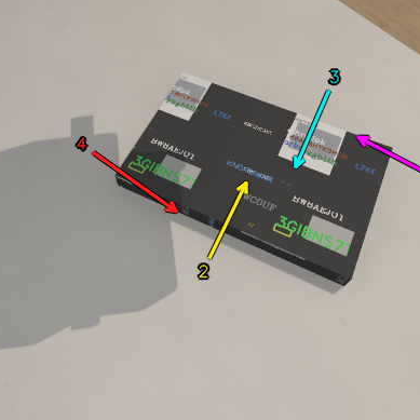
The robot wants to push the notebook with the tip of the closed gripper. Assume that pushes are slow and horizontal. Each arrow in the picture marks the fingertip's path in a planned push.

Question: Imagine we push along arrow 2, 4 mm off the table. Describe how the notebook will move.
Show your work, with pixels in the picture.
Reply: The push goes from (209, 257) to (246, 183).
In the picture, it goes mostly up.
The center of mass is at (254, 166).
The push's line passes through the center of mass.
Pushing up, through the center of mass, slides it with almost no turn.
Answer: It slides along with almost no turn.
